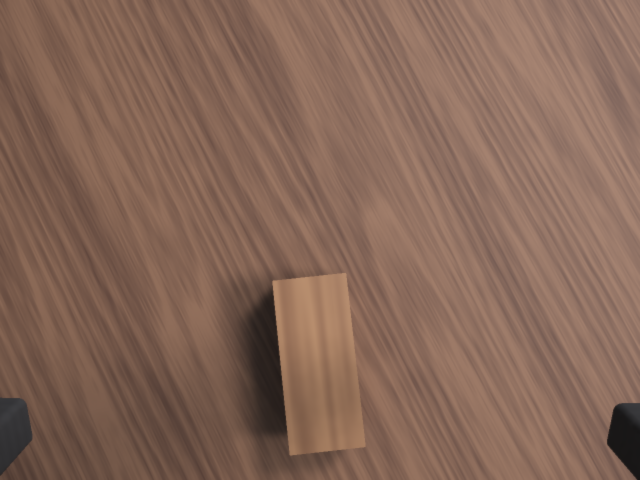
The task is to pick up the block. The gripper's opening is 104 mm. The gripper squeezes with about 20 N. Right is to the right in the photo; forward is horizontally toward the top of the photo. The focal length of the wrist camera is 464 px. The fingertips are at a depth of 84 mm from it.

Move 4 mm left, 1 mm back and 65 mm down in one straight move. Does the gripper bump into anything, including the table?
Yes
